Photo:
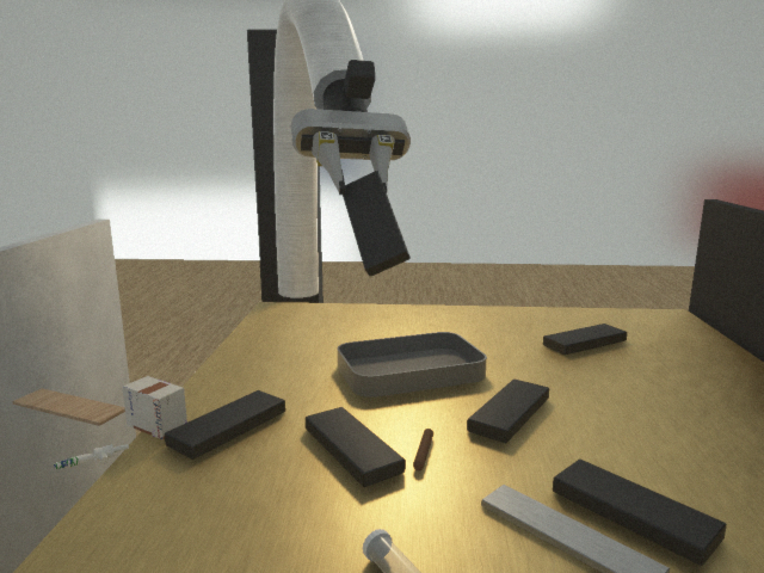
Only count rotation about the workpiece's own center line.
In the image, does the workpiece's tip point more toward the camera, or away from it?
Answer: Toward
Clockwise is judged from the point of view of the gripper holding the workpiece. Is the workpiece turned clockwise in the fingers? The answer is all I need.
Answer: Yes
